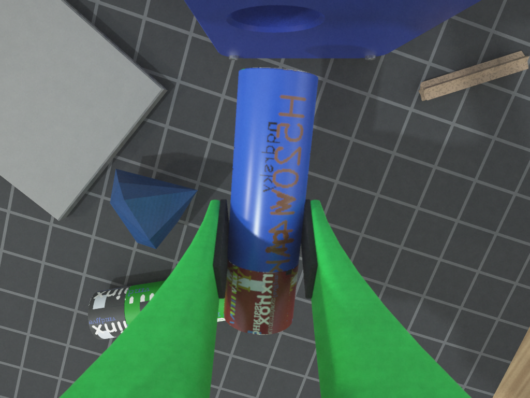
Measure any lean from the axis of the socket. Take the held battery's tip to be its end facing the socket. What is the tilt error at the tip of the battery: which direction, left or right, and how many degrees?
Right, 4.6°
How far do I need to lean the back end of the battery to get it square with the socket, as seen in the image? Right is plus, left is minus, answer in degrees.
4.6°
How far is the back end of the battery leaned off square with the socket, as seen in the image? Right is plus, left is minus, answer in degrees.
-4.6°
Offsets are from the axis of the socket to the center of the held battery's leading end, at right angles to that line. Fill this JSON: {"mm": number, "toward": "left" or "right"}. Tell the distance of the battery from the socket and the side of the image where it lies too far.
{"mm": 1, "toward": "right"}
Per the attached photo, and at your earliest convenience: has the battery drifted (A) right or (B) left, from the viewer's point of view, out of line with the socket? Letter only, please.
A
